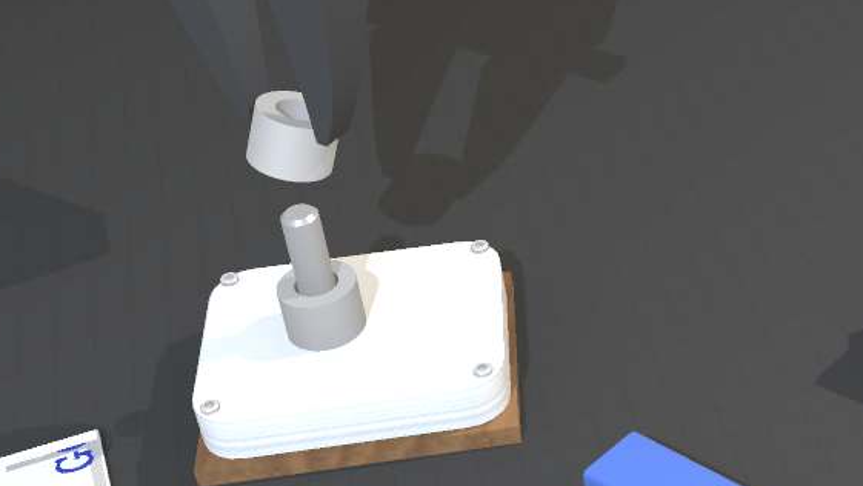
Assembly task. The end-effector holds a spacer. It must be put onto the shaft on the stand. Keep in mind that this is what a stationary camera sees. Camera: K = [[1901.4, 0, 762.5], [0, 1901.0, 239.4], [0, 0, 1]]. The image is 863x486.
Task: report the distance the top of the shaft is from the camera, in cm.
51.4 cm

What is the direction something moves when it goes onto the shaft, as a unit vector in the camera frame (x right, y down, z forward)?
[0.06, 0.81, 0.58]

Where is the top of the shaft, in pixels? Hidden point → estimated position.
[298, 212]

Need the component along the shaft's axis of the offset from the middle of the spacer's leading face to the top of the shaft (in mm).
18.6 mm

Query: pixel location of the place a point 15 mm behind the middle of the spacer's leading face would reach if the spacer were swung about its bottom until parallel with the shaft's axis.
[276, 112]

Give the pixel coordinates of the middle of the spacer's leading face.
[289, 162]

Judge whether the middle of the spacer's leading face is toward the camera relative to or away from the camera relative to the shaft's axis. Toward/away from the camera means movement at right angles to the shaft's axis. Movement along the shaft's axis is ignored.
Toward

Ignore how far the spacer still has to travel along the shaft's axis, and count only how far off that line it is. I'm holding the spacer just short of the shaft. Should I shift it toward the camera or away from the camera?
I should shift it away from the camera.

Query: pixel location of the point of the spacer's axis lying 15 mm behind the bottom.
[299, 110]

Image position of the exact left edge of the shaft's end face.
[284, 215]

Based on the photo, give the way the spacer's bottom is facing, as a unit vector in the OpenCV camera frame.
[-0.27, 0.87, 0.42]

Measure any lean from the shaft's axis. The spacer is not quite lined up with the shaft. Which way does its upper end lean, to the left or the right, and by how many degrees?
To the right, 21°

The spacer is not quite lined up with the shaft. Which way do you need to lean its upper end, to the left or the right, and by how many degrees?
To the left, 21°

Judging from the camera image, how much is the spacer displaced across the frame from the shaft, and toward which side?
0.8 mm toward the right

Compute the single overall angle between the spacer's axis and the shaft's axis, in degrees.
22 deg
